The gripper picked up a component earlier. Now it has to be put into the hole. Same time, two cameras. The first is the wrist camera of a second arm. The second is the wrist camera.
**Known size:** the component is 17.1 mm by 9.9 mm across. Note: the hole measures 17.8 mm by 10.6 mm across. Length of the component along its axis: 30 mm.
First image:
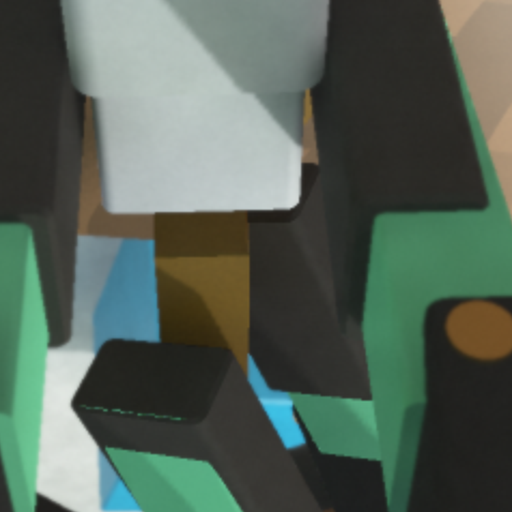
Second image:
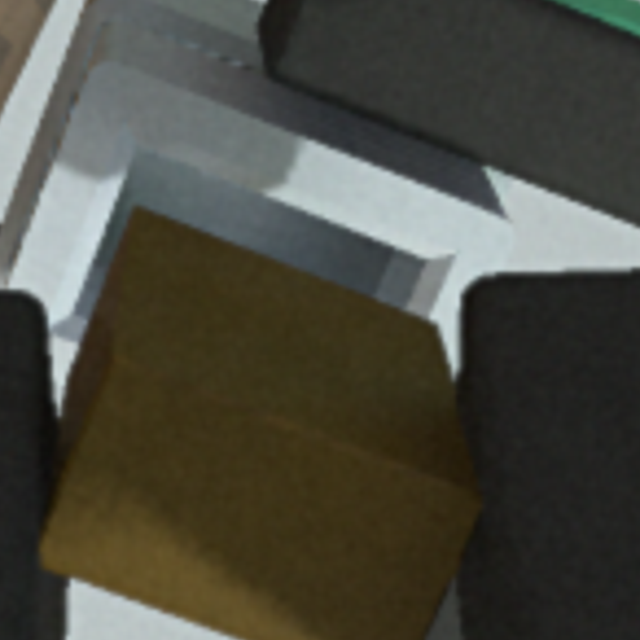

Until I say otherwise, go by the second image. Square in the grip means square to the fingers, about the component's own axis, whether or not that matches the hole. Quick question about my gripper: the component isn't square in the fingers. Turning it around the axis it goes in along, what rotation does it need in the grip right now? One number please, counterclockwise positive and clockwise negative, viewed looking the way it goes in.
23.7°
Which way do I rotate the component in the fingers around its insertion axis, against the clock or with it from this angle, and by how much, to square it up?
Against the clock, 23.7°
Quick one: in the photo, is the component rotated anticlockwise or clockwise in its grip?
It's rotated clockwise in its grip.
